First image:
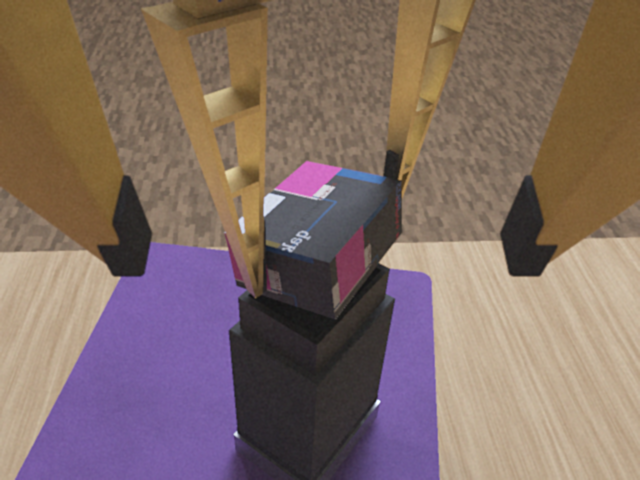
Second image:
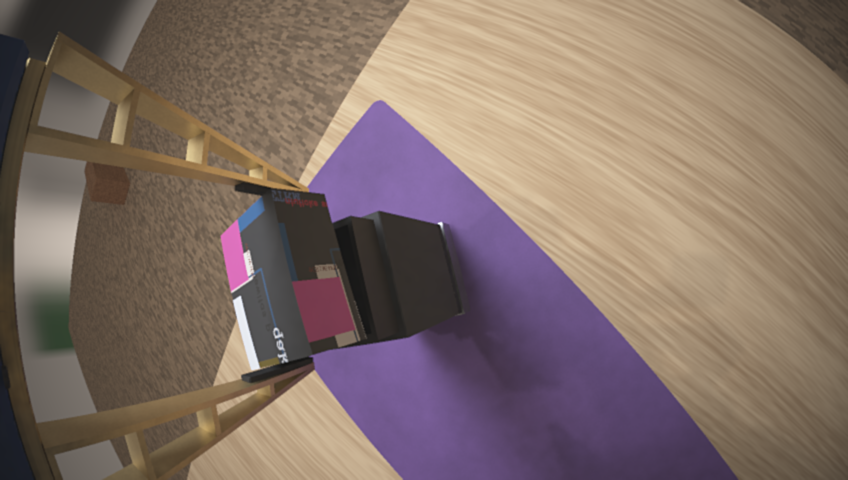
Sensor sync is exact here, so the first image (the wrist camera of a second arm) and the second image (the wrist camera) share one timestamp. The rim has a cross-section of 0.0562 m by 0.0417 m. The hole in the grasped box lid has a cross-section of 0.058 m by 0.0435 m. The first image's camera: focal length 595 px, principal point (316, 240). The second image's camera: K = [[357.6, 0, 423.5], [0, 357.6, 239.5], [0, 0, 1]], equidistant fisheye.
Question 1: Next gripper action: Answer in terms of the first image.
Swing the grasped box lid's rear end 8° to the right and 5° toward the viewer, pivoting on its leading end. Twist it 6° clockwise, as seen from its rear end. Shift the grasped box lid 2.0 mm to the left and 2.7 mm toward the viewer. Then slide it straight on.
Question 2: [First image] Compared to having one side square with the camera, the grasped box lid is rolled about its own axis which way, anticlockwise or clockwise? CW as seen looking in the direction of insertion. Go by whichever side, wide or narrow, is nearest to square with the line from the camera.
Clockwise
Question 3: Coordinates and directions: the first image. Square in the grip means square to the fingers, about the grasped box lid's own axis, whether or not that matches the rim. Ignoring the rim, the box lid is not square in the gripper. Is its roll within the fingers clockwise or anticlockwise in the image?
Anticlockwise
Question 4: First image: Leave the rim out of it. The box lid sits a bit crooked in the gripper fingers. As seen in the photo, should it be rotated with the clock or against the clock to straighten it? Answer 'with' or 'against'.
with
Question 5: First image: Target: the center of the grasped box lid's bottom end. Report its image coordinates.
(322, 259)
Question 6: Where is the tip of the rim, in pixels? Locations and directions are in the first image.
(316, 282)
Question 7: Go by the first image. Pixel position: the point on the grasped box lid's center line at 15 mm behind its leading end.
(319, 230)
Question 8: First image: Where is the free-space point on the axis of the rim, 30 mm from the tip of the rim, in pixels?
(319, 230)
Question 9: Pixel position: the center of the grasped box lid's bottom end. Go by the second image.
(309, 281)
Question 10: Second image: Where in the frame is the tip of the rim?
(327, 287)
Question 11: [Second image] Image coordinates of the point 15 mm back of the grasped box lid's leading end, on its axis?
(282, 284)
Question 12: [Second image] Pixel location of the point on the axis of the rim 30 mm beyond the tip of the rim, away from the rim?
(281, 291)
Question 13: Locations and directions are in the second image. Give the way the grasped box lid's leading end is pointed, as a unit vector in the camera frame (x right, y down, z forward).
[0.54, 0.00, 0.84]
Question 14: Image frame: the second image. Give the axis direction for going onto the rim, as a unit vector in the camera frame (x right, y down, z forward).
[0.40, 0.04, 0.92]
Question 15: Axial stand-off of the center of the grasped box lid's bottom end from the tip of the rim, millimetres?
11.6 mm
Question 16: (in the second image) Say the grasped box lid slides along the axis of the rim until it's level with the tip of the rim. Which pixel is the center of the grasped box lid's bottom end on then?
(326, 279)
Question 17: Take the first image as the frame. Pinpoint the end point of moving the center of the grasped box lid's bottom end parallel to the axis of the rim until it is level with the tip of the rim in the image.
(321, 278)
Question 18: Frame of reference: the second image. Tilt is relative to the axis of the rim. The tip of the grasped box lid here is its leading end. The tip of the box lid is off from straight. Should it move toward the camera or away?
away
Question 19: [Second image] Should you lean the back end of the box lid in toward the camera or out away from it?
toward
